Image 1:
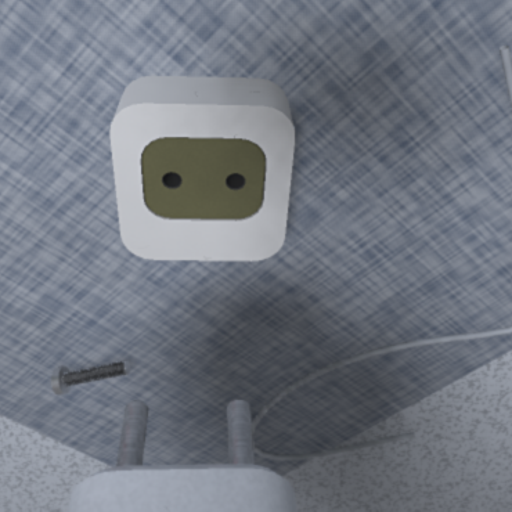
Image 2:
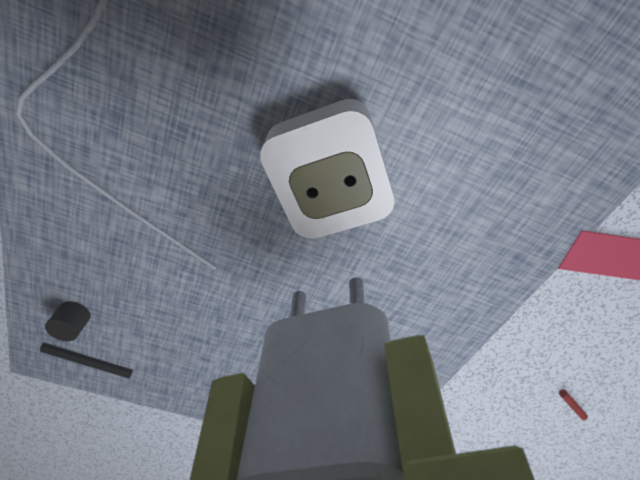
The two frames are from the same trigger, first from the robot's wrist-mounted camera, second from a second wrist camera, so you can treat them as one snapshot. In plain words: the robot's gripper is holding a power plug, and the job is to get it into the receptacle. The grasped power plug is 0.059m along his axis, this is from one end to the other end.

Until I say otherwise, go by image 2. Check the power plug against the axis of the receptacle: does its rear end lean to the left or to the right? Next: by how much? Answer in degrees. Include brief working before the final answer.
Tip at (327, 288)
50 mm back along its center line: (321, 449)
If it were straight, that would be at (322, 443)
The difference has a component of 1.2 px to the left
At about 4.66 px/mm, that's 1.2 / 4.66 = 0.3 mm
Its rear end leans asin(0.3 / 50) = 0° that way
=> 0°

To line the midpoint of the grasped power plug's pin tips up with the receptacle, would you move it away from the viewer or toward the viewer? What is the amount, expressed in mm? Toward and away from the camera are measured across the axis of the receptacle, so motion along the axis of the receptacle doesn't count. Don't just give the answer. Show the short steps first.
Image 2: tip at (327, 288), receptacle at (331, 187)
Image 1: tip at (188, 405), receptacle at (203, 181)
Let g be the gap along the axis, d the offset away from image 2's camera, and s the offset to the right in image 2
s ≈ -0.2 mm
In image 2 it looks 31.8 mm out along the axis: 0.45 g + 0.89 d = 31.8
In image 1 it looks 42.3 mm out along the axis: 0.55 g - 0.79 d - 0.26 s = 42.3
Solving: g = 74.2 mm, d = -1.8 mm
=> away, 1.8 mm

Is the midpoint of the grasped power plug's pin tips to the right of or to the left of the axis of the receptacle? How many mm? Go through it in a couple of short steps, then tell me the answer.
Tip at (327, 288), receptacle at (331, 187)
Gap along the axis ≈ 74.3 mm
Pushed straight in, it lands at (330, 183)
Its miss has a component of 0.4 px to the left
Scale that way ≈ 2.12 px/mm
Offset = 0.4 / 2.12 = 0.2 mm
=> left, 0.2 mm

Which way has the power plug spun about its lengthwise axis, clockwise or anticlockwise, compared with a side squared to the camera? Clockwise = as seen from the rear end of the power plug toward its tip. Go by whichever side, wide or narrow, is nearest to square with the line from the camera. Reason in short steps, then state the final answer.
Across its tip, its midline runs from (293, 296) to (362, 279)
Square to the camera, that would run from (290, 286) to (364, 289)
So it's rolled about 21° anticlockwise
=> anticlockwise

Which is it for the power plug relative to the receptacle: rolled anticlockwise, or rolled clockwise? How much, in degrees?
0°

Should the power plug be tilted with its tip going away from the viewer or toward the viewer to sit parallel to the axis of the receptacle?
away
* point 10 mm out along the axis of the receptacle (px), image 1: (202, 200)
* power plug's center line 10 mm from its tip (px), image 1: (185, 455)
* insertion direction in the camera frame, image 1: [-0.01, -0.55, 0.84]
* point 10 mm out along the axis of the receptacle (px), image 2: (330, 197)
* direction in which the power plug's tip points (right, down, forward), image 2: [0.04, -0.60, 0.80]
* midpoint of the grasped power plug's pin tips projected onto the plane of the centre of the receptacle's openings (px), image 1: (202, 185)
